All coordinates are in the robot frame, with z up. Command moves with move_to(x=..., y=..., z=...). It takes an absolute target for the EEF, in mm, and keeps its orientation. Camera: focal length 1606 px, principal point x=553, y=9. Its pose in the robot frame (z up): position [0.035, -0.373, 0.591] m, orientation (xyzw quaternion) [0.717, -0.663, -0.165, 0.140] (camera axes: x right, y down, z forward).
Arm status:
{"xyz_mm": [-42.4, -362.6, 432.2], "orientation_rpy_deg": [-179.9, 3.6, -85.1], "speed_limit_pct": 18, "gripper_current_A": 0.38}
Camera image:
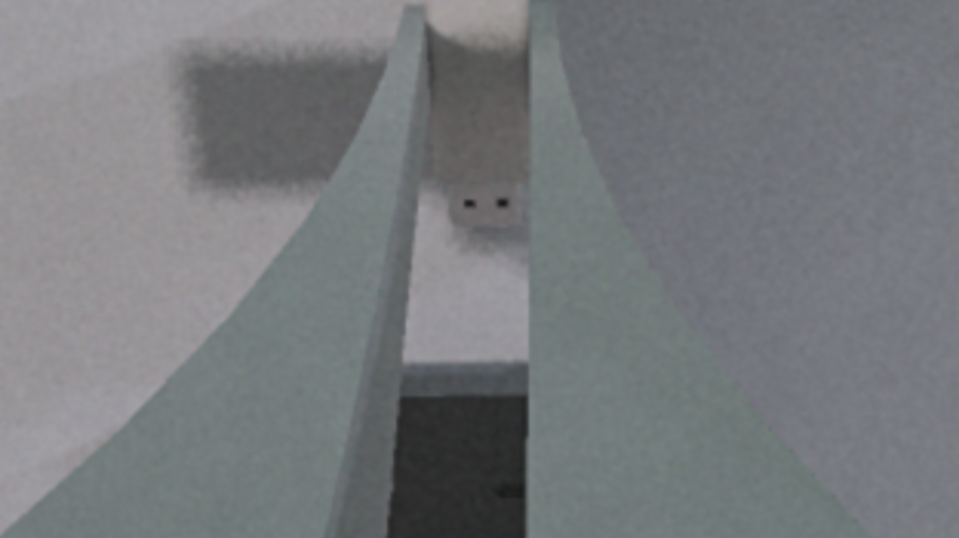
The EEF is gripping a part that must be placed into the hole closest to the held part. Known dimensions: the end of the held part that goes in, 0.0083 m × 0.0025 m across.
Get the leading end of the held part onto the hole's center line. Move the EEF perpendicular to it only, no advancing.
move_to(x=-42.0, y=-365.5, z=437.7)
